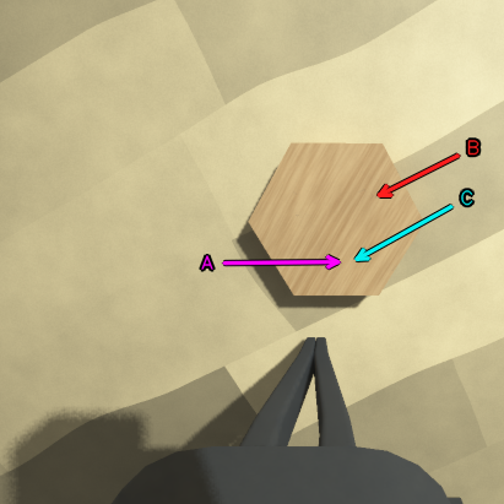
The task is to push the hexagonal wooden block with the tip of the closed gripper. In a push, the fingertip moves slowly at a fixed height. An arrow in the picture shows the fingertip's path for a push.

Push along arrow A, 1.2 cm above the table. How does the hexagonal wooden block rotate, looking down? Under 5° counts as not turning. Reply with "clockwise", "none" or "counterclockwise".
counterclockwise
